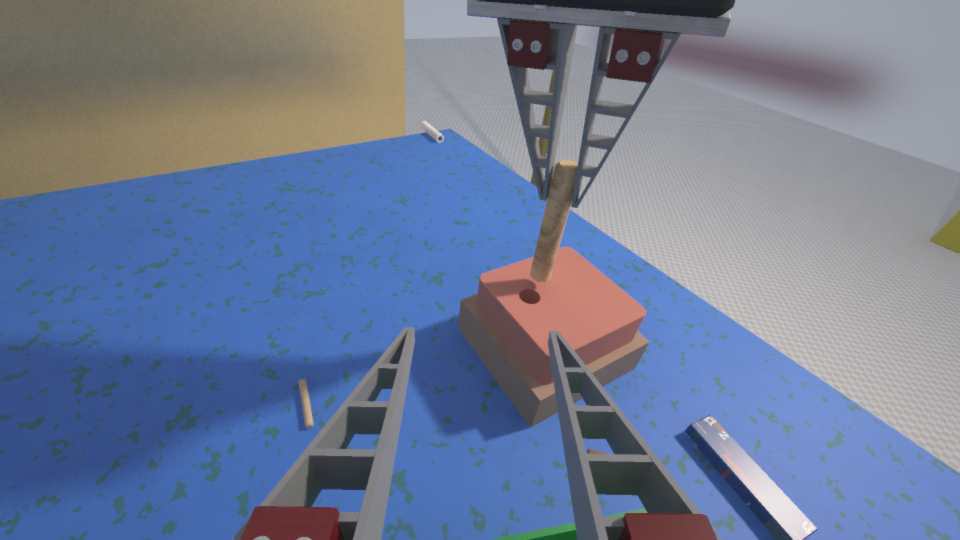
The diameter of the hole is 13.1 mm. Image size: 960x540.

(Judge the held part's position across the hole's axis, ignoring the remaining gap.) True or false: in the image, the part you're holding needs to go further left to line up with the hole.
True

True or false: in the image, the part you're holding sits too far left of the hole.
False

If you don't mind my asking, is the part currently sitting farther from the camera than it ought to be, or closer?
farther

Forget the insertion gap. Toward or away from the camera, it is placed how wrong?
Too far away from the camera

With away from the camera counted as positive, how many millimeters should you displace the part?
-12.7 mm
